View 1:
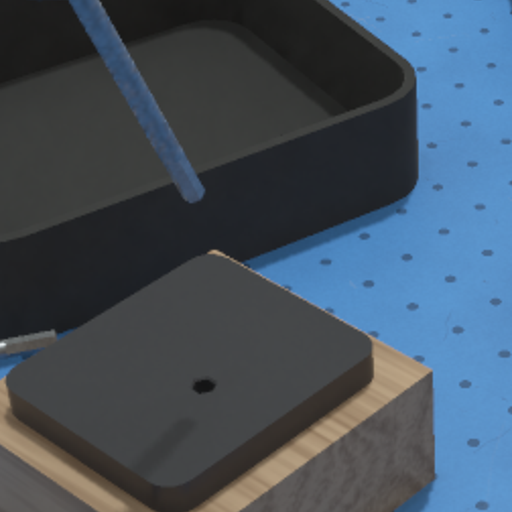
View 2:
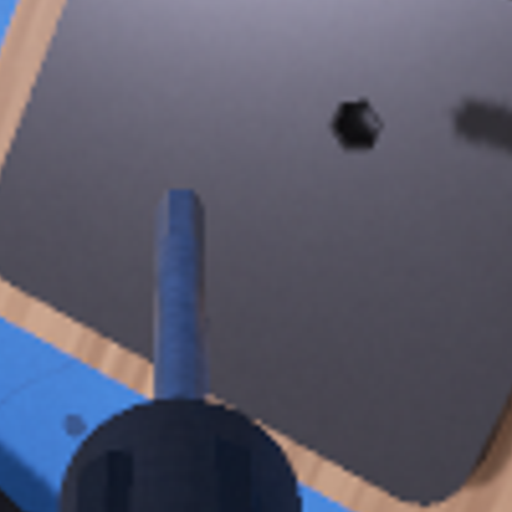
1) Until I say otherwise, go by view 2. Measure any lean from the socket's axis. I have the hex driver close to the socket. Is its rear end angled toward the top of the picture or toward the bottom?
Bottom
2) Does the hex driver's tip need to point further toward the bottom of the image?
Yes
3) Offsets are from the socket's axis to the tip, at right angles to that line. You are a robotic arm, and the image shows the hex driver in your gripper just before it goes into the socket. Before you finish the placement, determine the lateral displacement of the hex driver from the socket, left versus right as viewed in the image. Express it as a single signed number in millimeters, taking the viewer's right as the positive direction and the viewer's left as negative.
-2.7 mm
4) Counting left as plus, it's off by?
2.7 mm
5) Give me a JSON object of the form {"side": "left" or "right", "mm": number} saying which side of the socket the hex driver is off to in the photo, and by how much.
{"side": "left", "mm": 2.7}
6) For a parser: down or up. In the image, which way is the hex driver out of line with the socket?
up
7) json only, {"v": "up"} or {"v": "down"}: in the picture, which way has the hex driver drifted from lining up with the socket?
{"v": "up"}
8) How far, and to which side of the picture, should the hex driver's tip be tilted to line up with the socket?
19.4° to the right
